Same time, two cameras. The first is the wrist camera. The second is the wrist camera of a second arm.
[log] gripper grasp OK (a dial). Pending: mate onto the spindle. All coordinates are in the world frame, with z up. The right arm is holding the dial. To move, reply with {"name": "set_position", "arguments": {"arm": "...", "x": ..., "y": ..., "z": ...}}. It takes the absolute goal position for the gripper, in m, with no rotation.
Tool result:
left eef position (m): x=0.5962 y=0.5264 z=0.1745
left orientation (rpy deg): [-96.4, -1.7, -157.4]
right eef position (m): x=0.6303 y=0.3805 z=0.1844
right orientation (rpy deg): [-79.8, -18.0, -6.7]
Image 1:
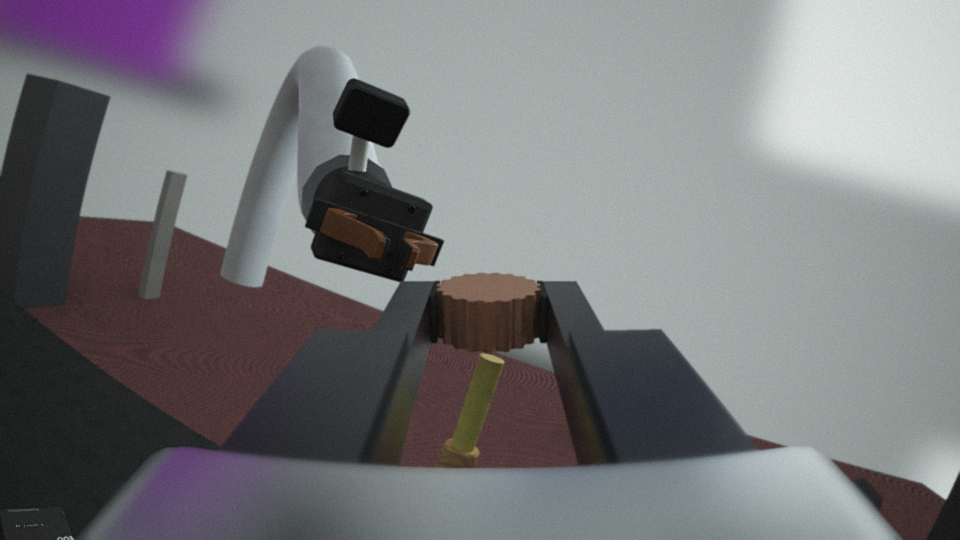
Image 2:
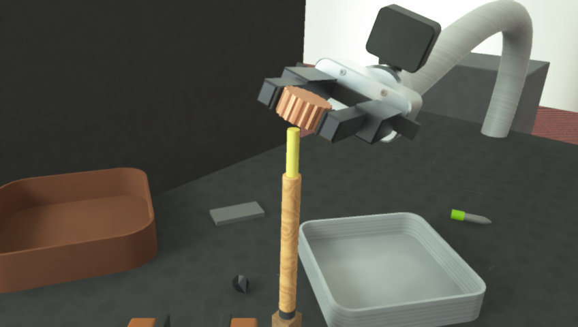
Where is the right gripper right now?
x=0.6303 y=0.3805 z=0.1844

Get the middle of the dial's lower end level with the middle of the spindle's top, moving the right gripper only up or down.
{"name": "set_position", "arguments": {"arm": "right", "x": 0.6303, "y": 0.3805, "z": 0.1779}}

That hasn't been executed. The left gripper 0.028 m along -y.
{"name": "set_position", "arguments": {"arm": "left", "x": 0.5962, "y": 0.4984, "z": 0.1745}}

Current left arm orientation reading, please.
[-96.4, -1.7, -157.4]
